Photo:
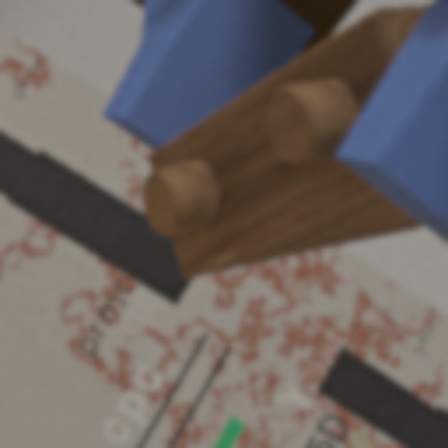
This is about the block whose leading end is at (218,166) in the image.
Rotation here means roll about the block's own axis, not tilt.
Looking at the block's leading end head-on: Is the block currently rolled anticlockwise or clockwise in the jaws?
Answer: anticlockwise
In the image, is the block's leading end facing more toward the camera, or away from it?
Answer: toward
